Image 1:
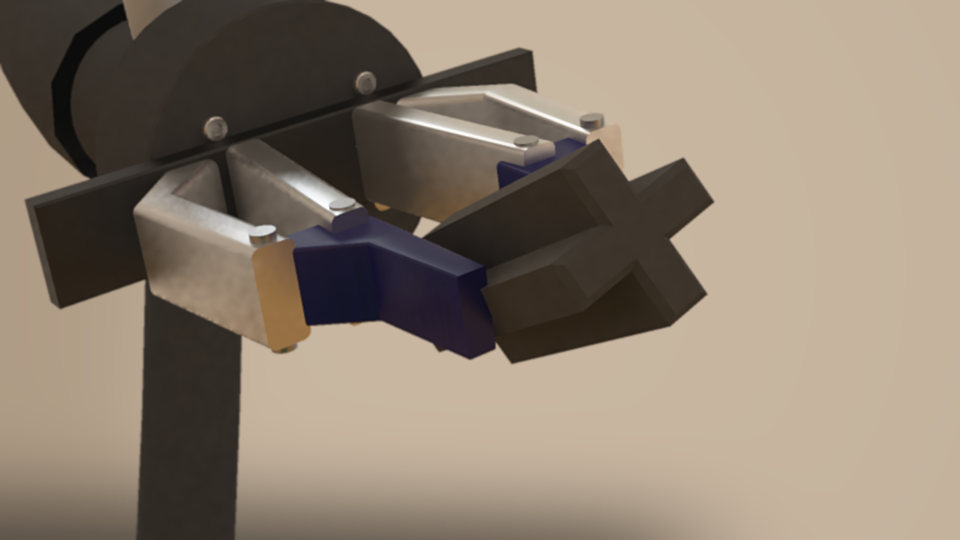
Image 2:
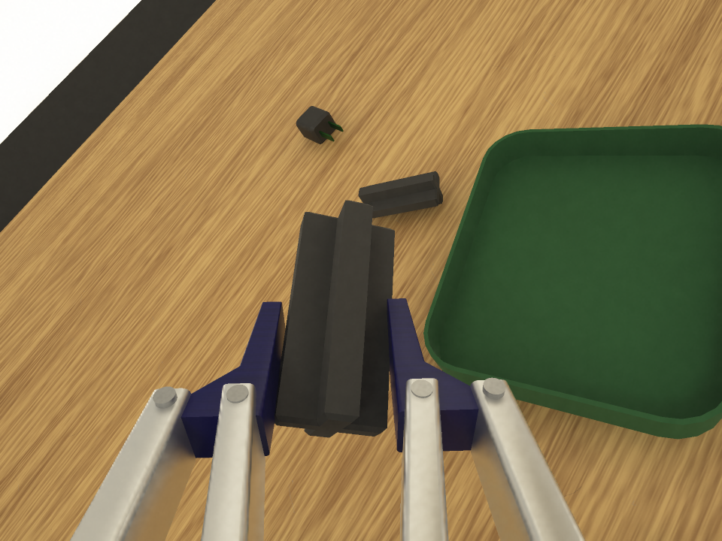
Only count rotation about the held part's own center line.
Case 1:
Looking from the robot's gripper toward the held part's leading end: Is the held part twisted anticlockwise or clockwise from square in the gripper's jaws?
Clockwise
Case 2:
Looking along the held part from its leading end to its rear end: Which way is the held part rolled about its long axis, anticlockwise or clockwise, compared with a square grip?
Anticlockwise
